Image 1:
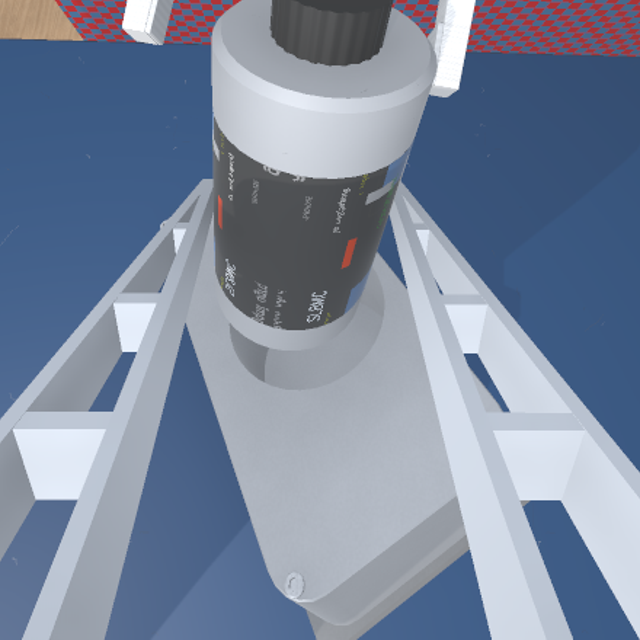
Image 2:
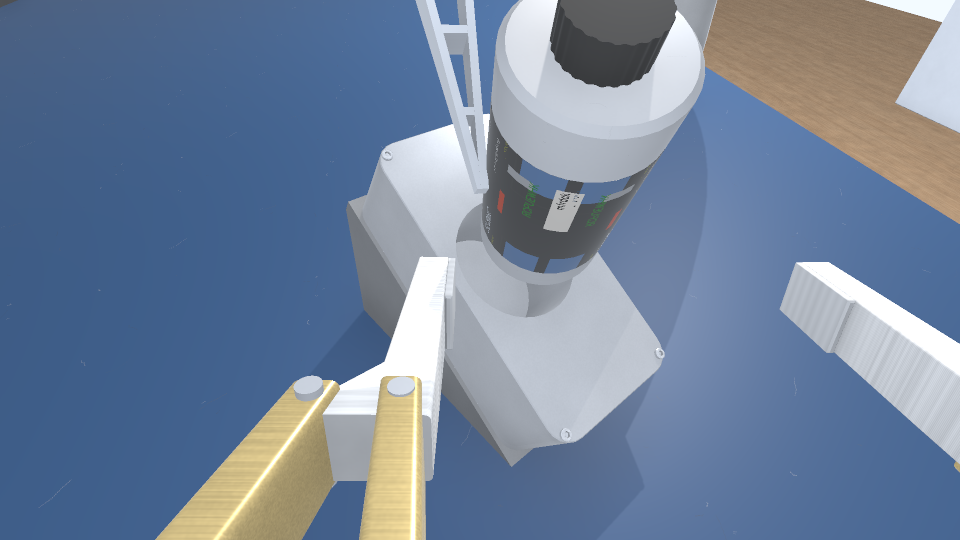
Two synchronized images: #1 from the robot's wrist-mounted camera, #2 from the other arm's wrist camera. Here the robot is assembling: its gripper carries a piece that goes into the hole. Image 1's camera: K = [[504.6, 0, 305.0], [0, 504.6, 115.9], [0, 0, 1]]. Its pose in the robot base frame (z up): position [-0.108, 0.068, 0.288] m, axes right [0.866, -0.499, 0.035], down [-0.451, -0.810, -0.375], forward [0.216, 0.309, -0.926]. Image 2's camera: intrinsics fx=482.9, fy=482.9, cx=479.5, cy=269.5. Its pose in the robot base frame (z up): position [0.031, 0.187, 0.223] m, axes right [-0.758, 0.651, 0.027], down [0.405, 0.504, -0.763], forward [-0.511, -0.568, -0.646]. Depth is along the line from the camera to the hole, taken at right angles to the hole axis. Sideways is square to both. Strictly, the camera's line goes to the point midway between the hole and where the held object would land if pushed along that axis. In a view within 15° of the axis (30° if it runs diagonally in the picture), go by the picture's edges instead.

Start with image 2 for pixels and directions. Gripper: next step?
Swing the piece's tail end 12° down in the image and 15° away from the camera, pivoting on its leading end. Then slide it straight in.
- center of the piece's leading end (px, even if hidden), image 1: x=288, y=281
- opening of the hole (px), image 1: x=305, y=306
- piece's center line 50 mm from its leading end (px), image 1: x=303, y=183
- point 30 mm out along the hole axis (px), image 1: x=284, y=260
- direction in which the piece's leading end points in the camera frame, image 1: [-0.11, 0.76, 0.64]
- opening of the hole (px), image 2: x=517, y=255
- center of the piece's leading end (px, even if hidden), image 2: x=539, y=231
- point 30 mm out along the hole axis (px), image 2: x=548, y=225
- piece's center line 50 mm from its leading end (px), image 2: x=562, y=164
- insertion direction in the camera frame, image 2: [-0.37, 0.38, 0.85]
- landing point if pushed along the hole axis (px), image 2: x=517, y=251
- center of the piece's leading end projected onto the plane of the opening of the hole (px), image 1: x=302, y=311
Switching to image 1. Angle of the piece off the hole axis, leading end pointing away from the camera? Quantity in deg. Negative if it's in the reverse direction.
8
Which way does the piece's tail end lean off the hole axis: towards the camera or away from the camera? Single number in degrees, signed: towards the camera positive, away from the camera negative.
8
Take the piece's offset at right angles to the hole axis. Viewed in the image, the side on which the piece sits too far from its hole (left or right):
Left
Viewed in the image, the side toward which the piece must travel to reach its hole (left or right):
Right
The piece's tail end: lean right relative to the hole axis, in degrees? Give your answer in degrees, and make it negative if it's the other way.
18
